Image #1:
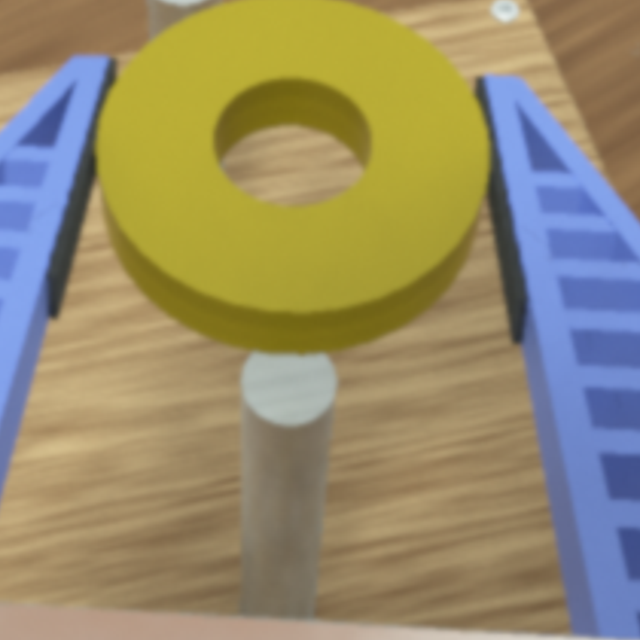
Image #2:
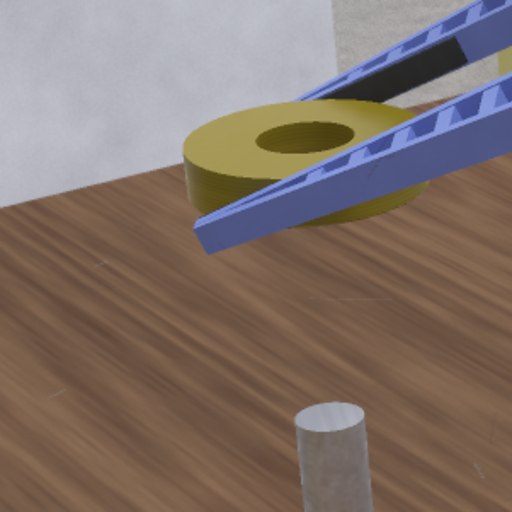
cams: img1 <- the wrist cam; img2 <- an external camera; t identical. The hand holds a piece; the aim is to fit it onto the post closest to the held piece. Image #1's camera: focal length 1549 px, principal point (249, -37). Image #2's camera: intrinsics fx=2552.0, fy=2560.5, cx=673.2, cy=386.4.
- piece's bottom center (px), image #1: (290, 187)
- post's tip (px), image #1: (288, 380)
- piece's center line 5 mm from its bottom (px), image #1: (292, 153)
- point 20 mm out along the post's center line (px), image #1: (294, 277)
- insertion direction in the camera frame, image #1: [-0.01, 0.69, 0.73]
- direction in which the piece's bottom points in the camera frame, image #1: [-0.01, 0.69, 0.73]
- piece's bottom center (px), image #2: (310, 185)
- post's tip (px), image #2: (329, 416)
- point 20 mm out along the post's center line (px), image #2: (317, 287)
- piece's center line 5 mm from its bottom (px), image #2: (306, 151)
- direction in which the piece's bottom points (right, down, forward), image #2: [0.03, 0.91, 0.41]
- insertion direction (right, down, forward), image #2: [0.03, 0.91, 0.41]
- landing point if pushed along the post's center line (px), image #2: (332, 418)
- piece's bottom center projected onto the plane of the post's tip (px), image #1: (281, 384)

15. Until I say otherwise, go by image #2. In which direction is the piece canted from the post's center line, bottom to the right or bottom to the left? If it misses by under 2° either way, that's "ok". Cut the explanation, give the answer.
ok

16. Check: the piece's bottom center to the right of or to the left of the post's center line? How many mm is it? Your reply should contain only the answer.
right, 0.4 mm

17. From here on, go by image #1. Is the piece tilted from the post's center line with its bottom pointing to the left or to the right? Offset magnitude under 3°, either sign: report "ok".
ok
